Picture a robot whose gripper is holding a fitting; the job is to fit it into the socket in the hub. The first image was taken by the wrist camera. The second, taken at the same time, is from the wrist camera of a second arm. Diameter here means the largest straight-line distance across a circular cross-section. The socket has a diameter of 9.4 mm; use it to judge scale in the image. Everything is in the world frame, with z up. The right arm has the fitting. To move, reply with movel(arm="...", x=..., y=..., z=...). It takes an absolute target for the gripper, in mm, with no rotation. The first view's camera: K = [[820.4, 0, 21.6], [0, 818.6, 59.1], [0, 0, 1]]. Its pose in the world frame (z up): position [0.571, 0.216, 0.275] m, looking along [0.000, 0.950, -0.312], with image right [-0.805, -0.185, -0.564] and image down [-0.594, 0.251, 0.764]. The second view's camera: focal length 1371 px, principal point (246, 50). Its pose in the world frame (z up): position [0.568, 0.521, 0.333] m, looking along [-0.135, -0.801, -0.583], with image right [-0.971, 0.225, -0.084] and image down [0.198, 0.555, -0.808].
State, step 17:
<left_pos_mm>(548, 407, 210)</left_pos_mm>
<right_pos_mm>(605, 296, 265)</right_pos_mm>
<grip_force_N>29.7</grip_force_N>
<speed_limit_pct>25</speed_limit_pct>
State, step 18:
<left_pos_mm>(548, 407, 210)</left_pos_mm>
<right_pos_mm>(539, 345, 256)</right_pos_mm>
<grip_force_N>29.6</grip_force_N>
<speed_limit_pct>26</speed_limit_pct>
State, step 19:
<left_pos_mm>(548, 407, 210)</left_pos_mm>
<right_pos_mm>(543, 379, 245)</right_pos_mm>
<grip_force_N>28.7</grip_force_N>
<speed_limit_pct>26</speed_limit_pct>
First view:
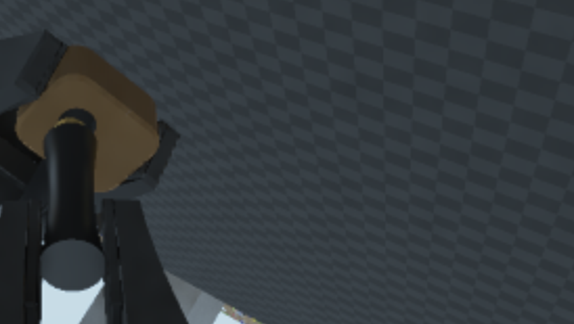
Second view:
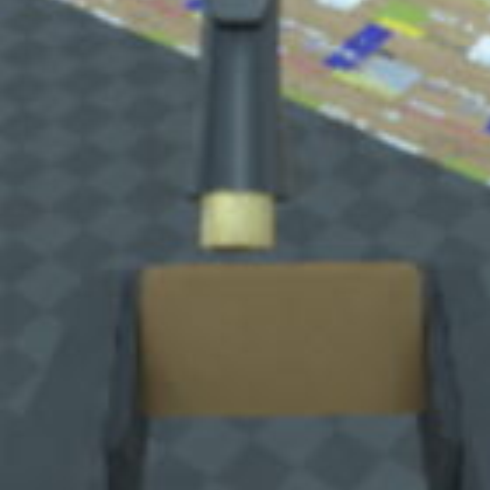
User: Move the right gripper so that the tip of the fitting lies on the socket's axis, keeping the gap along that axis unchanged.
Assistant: movel(arm="right", x=542, y=378, z=244)

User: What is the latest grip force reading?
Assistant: 28.7 N
